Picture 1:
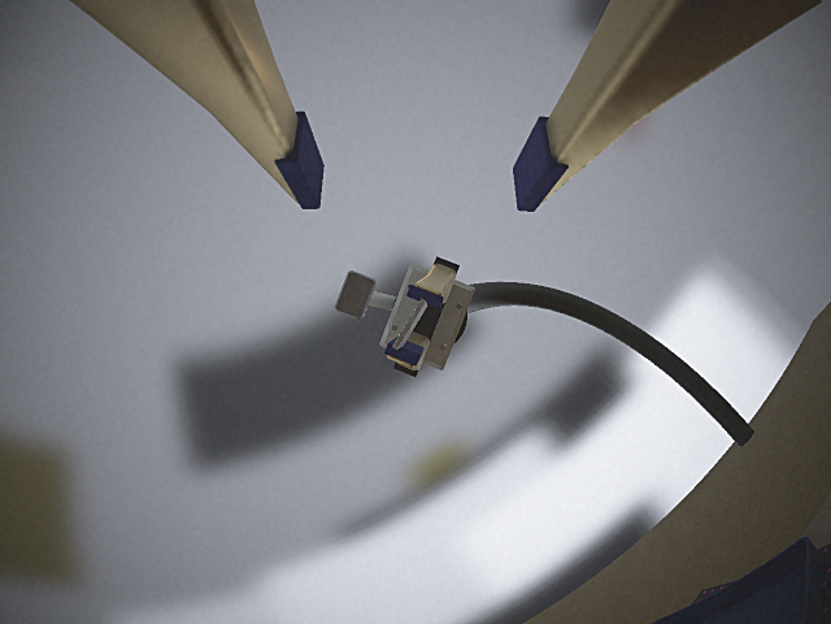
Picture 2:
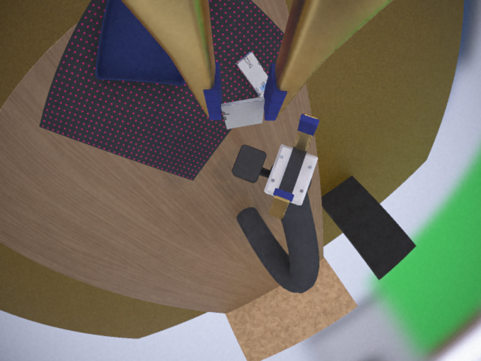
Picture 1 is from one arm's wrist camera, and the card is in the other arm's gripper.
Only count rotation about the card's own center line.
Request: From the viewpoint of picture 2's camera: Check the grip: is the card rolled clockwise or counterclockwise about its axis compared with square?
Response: Counterclockwise
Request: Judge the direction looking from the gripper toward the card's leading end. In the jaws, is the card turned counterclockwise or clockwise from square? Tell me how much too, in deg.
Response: Counterclockwise, 9.7°
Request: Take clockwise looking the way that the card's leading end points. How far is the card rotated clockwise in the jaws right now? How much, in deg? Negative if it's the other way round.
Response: -9.7
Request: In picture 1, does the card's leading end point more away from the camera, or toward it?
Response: Toward
